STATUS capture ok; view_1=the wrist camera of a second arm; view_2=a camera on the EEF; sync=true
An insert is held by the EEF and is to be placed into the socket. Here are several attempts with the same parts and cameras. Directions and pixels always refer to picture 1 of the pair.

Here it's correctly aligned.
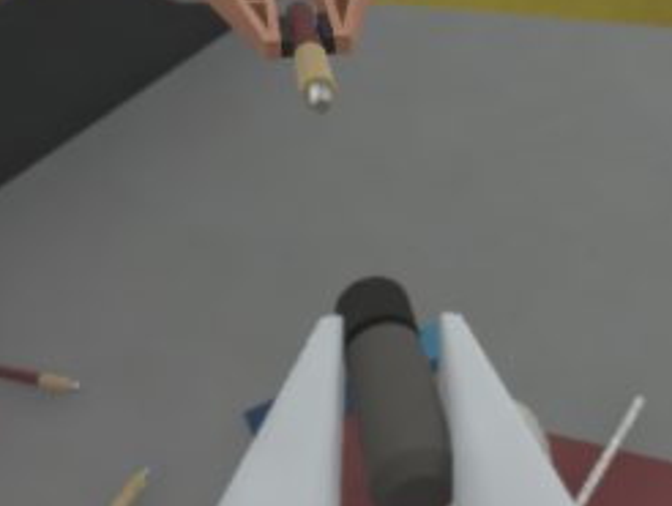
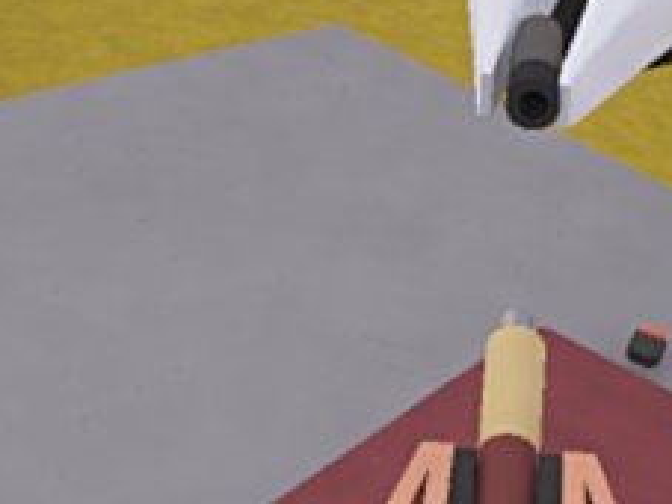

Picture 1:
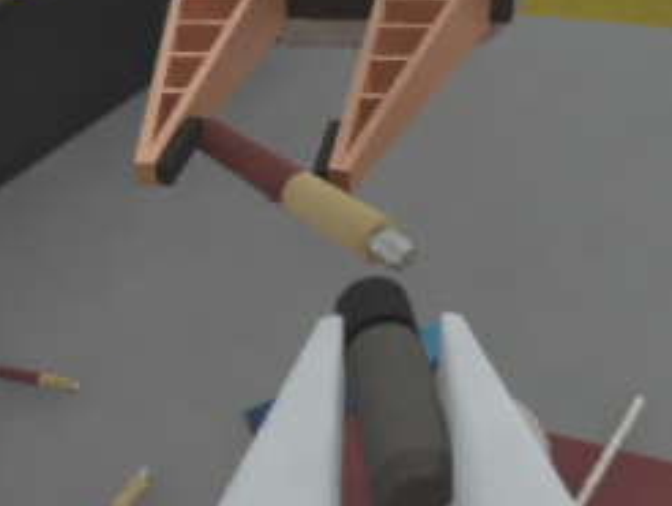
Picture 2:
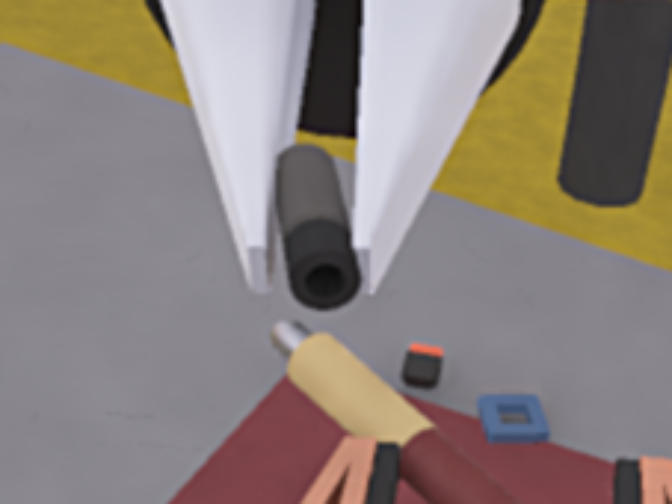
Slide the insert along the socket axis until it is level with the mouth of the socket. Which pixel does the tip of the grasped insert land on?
(422, 302)

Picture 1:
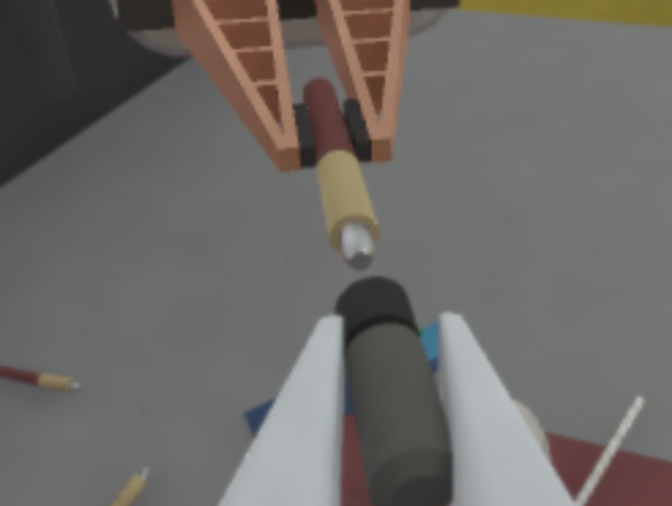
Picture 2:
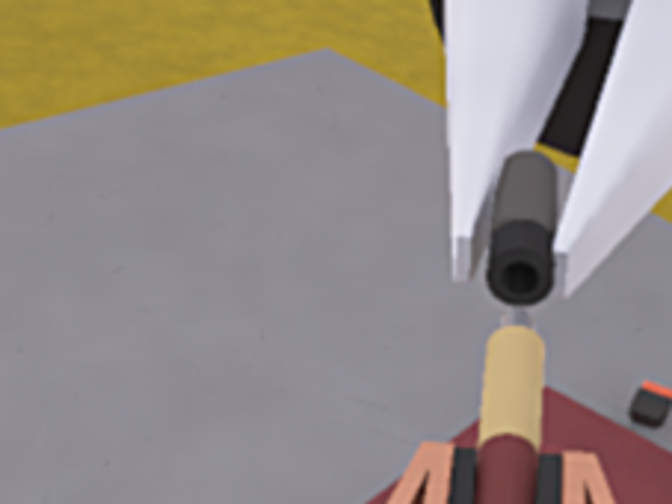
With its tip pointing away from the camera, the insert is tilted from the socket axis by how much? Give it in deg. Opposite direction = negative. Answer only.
0
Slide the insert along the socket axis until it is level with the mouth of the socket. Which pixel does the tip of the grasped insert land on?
(372, 306)

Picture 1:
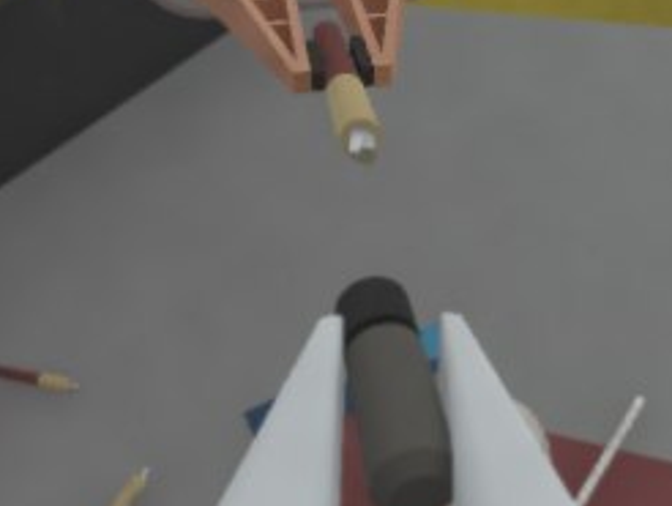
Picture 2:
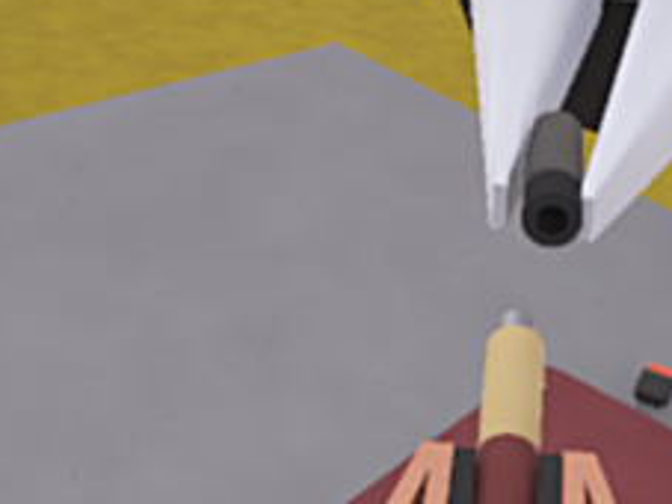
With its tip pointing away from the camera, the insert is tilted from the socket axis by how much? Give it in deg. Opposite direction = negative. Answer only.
0
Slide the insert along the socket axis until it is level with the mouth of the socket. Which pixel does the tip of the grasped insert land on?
(404, 275)
